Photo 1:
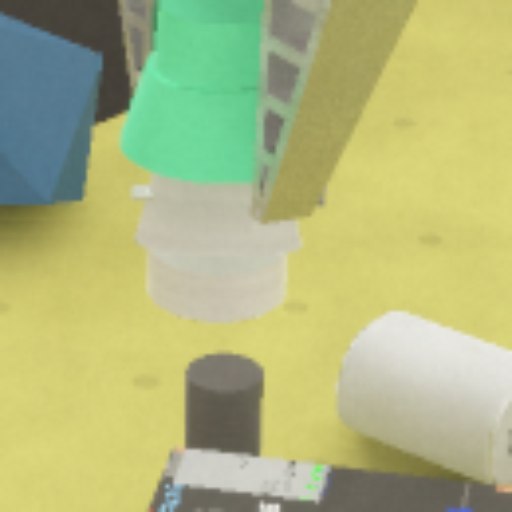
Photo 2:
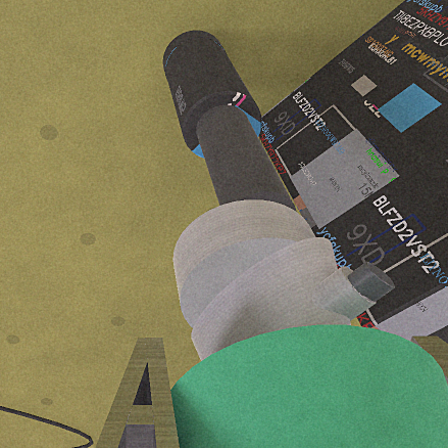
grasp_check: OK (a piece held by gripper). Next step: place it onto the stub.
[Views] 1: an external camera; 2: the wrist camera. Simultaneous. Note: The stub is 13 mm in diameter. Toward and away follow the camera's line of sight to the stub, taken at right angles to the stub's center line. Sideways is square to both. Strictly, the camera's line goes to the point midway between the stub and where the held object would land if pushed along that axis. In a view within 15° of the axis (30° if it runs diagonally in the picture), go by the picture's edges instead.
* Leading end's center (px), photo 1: (216, 290)
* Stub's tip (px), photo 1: (224, 372)
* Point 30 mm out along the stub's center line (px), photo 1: (229, 210)
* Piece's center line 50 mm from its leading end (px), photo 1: (223, 7)
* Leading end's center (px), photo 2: (242, 254)
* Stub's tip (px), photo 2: (261, 219)
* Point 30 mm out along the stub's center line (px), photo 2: (321, 361)
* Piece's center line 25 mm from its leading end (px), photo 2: (292, 398)
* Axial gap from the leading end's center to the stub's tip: 11.7 mm
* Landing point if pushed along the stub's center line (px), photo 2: (227, 209)
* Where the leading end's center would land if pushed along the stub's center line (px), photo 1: (215, 351)

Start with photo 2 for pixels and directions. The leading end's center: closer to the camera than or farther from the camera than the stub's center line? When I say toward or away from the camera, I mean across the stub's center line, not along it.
Closer

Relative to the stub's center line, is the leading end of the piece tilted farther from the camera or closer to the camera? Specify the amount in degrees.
0°

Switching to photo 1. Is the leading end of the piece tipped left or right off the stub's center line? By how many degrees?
0°
